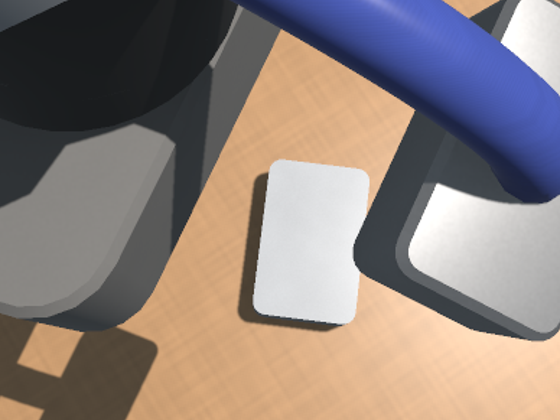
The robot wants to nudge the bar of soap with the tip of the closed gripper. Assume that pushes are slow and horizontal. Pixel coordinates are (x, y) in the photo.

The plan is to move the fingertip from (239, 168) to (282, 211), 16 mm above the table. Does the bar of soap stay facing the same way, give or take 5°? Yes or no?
No
